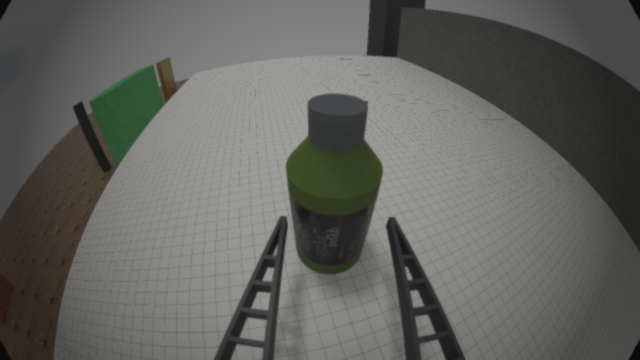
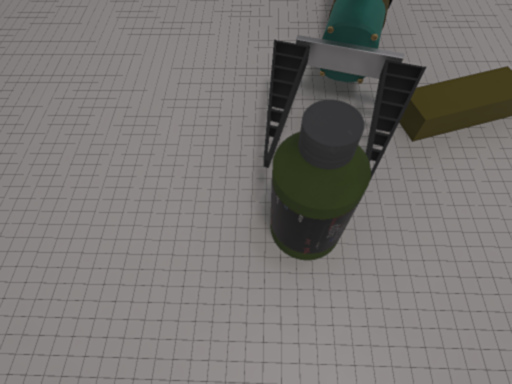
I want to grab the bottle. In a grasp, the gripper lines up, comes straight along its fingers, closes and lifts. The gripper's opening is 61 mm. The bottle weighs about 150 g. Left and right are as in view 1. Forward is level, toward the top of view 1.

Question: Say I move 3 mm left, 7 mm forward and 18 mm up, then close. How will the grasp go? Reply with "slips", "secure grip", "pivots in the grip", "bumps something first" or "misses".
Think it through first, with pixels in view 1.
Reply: Open fingertips: (279, 191) and (386, 192)
Their height above the table: 67 mm
Way in: clear.
The fingers overlap it by 19 mm from their tips.
Width at the pads: 50 mm
Once gripped, the pads press on it about 15° from head-on.
Weight: about 150 g
Center of mass: (332, 204)
The pads can hold that.
Answer: secure grip

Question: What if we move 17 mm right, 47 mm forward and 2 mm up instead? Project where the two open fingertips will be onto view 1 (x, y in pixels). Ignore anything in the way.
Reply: (315, 169) and (394, 171)

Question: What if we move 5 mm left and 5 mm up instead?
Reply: (277, 215) and (380, 217)
